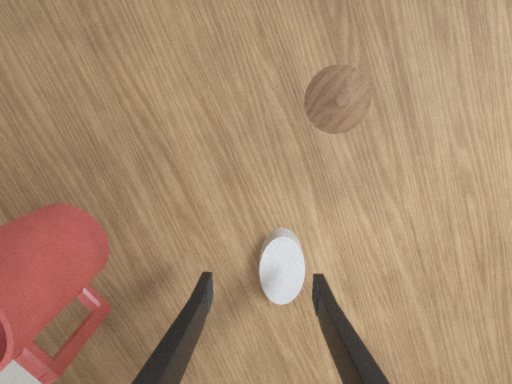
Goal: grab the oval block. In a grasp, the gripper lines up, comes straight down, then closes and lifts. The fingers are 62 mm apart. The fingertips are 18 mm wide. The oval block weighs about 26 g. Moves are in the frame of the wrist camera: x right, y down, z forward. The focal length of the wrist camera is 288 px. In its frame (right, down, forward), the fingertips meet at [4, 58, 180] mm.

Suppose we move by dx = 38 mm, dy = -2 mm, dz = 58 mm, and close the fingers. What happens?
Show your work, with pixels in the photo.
Open fingertips: [269, 259] and [345, 260]
Their height above the table: 6 mm
Way in: a finger hits the oval block at [269, 256].
Answer: A finger hits the oval block on the way in.

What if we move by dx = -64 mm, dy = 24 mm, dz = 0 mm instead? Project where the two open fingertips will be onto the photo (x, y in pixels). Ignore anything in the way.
[110, 322] and [209, 324]

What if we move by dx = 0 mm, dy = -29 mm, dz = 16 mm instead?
[216, 233] and [307, 235]

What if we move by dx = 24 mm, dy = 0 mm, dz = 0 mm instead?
[252, 284] and [351, 285]

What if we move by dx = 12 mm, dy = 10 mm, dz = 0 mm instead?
[231, 299] and [331, 301]

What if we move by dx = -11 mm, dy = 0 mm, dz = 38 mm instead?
[205, 268] and [287, 269]

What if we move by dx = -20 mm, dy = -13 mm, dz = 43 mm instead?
[195, 249] and [275, 250]

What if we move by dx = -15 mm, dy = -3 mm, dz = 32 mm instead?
[199, 266] and [283, 267]
